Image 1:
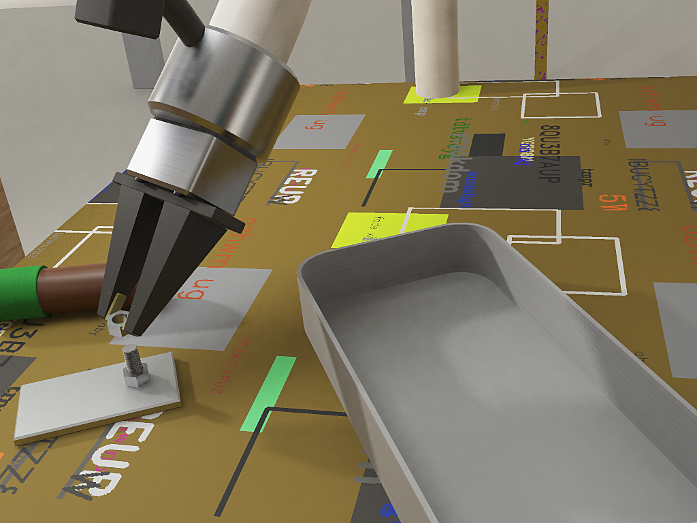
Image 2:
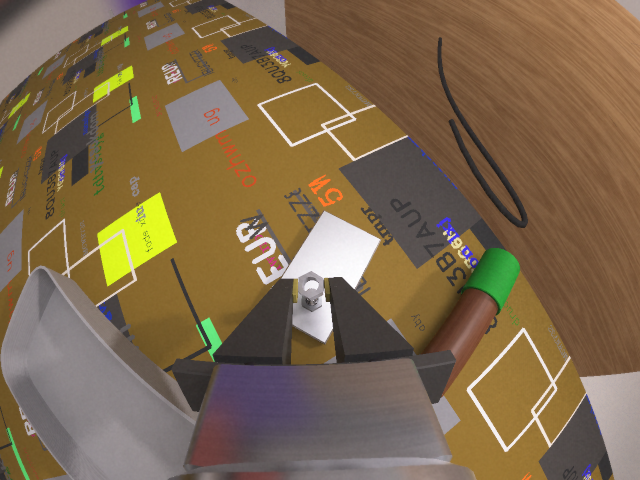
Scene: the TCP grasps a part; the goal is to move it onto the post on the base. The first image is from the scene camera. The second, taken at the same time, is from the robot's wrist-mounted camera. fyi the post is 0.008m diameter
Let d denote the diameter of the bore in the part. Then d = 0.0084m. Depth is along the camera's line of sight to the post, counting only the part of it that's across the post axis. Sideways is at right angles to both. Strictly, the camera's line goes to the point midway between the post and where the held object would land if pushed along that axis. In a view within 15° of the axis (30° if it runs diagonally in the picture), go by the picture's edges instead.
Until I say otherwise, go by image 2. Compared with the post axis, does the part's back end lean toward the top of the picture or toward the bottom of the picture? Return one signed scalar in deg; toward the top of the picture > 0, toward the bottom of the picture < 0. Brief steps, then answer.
Leading end at (312, 287)
10 mm back along its center line: (309, 282)
If it were straight, that would be at (311, 283)
The difference has a component of 0.6 px toward the top of the picture
At about 1.93 px/mm, that's 0.6 / 1.93 = 0.3 mm
Its back end leans asin(0.3 / 10) = 2° that way, so its leading end points toward the bottom of the picture
Answer: 2
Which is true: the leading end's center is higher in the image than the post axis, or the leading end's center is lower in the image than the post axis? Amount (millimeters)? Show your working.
Leading end at (312, 287), post at (311, 294)
Gap along the axis ≈ 12.5 mm
Pushed straight on, it lands at (312, 292)
Its miss has a component of 1.8 px toward the top of the picture
Scale that way ≈ 1.68 px/mm
Offset = 1.8 / 1.68 = 1.1 mm
Answer: 1.1 mm higher
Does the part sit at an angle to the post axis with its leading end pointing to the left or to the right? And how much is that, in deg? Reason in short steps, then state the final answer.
Leading end at (312, 287)
10 mm back along its center line: (309, 282)
If it were straight, that would be at (311, 283)
The difference has a component of 2.4 px to the left
At about 2.0 px/mm, that's 2.4 / 2.0 = 1.2 mm
Its back end leans asin(1.2 / 10) = 7° that way, so its leading end points to the right
Answer: 7° right
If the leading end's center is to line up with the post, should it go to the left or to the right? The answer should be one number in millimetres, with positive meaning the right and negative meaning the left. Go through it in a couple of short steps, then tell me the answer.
Leading end at (312, 287), post at (311, 294)
Gap along the axis ≈ 12.5 mm
Pushed straight on, it lands at (312, 292)
Its miss has a component of 0.3 px to the right
Scale that way ≈ 1.73 px/mm
Offset = 0.3 / 1.73 = 0.2 mm
Answer: -0.2
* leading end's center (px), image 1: (122, 328)
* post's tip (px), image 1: (129, 347)
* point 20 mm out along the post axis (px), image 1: (121, 316)
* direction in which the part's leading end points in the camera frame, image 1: [0.02, 0.82, 0.57]
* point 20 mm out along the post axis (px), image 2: (311, 286)
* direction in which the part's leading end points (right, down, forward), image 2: [0.10, 0.42, 0.90]
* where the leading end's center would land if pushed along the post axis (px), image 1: (127, 348)
